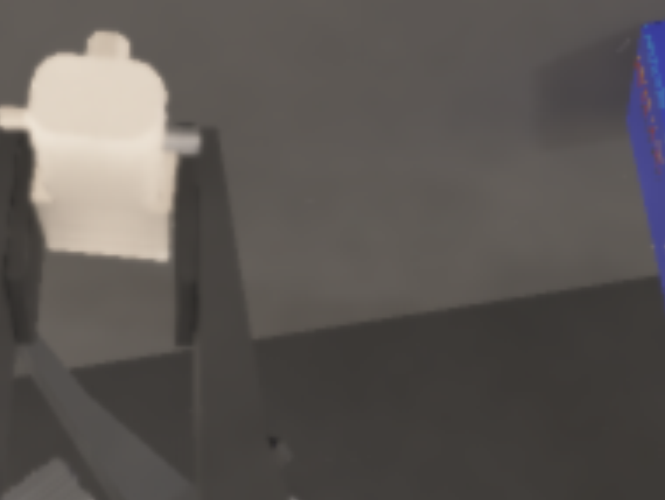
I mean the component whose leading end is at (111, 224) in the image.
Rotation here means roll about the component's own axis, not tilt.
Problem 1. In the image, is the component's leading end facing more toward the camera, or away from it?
Away
